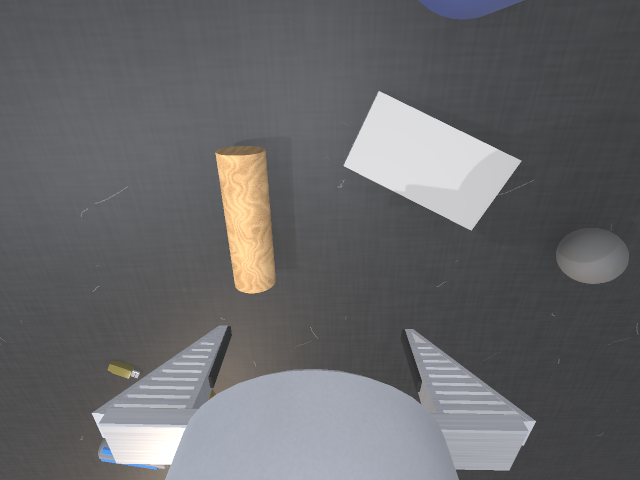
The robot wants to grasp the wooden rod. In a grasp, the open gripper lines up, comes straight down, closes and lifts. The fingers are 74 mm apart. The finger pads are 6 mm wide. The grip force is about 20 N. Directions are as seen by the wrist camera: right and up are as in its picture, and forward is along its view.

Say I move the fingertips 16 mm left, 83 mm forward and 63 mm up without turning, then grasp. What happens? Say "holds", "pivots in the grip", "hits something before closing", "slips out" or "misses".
hits something before closing
